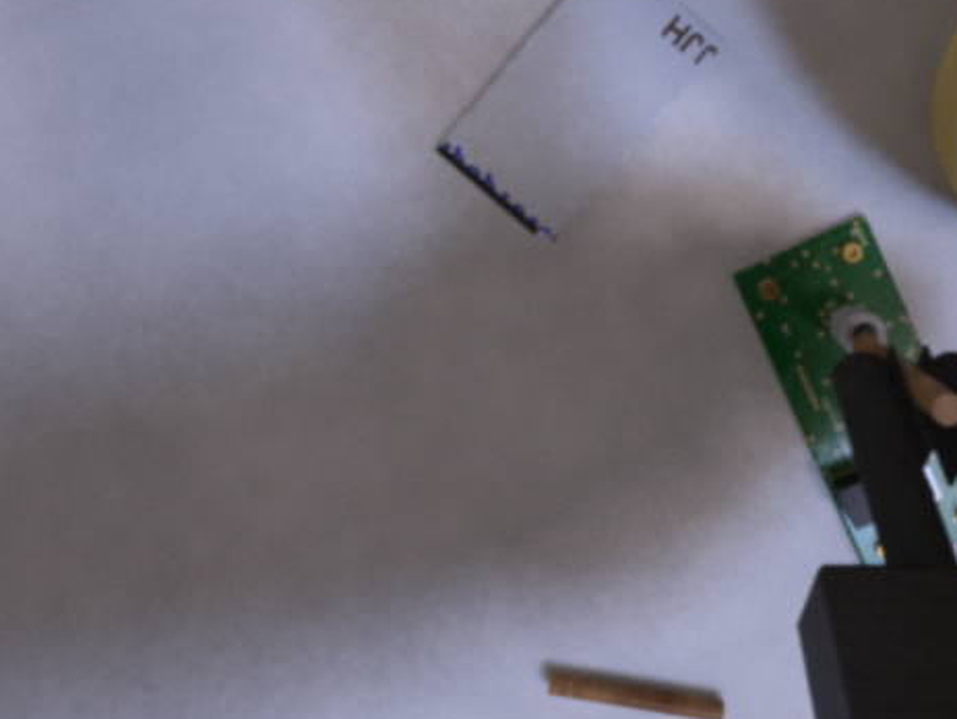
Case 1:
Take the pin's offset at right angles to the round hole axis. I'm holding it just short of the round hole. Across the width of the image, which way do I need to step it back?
To the right.

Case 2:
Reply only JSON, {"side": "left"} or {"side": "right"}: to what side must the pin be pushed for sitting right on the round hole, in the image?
{"side": "right"}

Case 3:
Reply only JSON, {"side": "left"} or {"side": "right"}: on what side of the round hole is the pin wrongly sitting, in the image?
{"side": "left"}

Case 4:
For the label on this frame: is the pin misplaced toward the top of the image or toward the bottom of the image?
Bottom

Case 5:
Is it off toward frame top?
No
